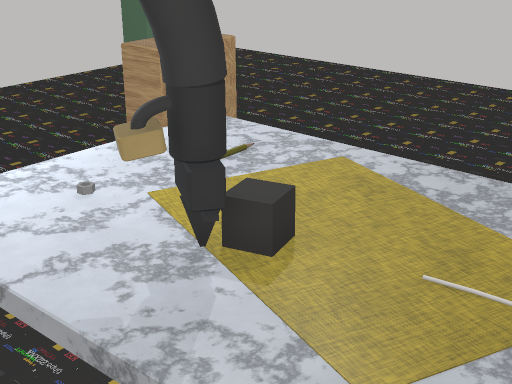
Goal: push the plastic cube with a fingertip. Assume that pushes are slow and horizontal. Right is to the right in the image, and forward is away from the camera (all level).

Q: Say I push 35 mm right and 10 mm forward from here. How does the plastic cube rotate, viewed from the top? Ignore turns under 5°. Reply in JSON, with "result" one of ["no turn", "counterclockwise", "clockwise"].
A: {"result": "no turn"}
